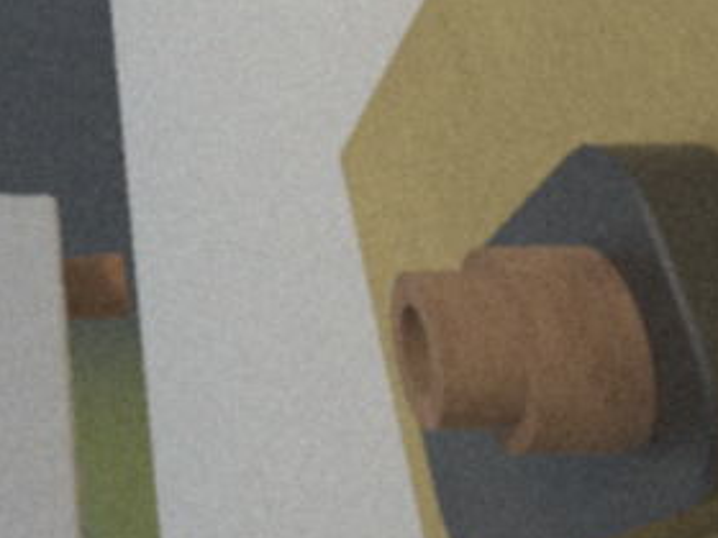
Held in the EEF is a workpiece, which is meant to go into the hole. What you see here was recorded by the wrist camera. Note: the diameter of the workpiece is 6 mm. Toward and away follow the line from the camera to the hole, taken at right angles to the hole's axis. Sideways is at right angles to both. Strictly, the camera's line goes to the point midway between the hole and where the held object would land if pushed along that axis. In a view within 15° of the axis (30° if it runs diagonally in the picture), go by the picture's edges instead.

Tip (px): (125, 284)
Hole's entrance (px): (415, 349)
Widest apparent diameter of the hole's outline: 94 px
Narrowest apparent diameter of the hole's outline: 26 px
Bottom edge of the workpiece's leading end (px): (129, 316)
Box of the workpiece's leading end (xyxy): [121, 253, 129, 316]
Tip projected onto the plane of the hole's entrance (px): (386, 279)

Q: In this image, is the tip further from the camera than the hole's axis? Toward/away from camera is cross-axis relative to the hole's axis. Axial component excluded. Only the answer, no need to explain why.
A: Yes

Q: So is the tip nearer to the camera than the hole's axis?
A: No

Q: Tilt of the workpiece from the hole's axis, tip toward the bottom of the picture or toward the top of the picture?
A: Up

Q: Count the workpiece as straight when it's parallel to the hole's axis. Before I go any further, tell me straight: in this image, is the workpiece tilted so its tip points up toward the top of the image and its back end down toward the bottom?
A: Yes
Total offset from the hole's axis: 8.5 mm
